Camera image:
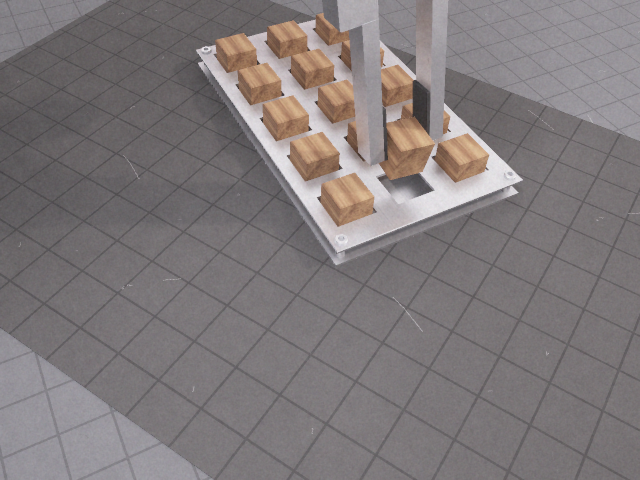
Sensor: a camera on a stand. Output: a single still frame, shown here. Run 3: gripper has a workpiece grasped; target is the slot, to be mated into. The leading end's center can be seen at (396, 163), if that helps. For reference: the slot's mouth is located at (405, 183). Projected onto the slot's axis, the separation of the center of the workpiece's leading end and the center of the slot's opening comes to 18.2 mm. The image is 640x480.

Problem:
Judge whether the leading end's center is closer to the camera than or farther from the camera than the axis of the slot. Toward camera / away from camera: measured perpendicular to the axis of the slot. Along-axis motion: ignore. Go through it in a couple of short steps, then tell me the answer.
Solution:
Leading end at (396, 163), slot at (405, 183)
Gap along the axis ≈ 18.2 mm
Pushed straight in, it lands at (392, 187)
Its miss has a component of 5.9 px closer to the camera
Scale that way ≈ 1.24 px/mm
Offset = 5.9 / 1.24 = 4.8 mm
So: Closer
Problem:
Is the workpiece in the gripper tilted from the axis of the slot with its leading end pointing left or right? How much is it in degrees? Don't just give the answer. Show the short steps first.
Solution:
Leading end at (396, 163)
20 mm back along its center line: (407, 136)
If it were straight, that would be at (401, 134)
The difference has a component of 6.1 px right
At about 1.95 px/mm, that's 6.1 / 1.95 = 3.1 mm
Its top leans asin(3.1 / 20) = 9° that way, so its leading end points left
So: 9° left
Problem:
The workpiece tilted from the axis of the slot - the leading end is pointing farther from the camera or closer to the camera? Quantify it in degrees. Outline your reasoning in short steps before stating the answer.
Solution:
If it were straight, the workpiece would be seen about 48° from end-on
It's seen about 47° from end-on
Its top leans 48 - 47 = 1° closer to the camera, so its leading end points farther from the camera
So: 1° farther
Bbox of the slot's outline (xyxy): [375, 163, 435, 204]
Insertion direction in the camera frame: [-0.03, 0.65, 0.76]
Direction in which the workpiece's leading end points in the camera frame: [-0.18, 0.60, 0.78]
